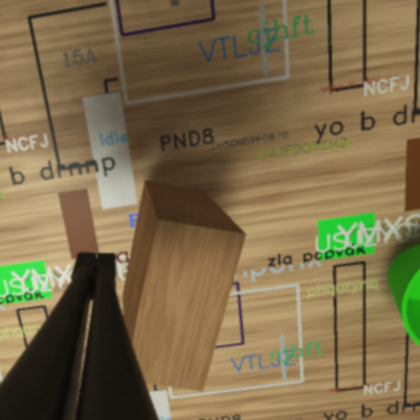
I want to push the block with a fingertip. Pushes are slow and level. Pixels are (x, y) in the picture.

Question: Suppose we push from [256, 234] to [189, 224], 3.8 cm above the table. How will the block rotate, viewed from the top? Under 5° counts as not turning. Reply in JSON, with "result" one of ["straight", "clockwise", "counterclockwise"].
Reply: {"result": "counterclockwise"}
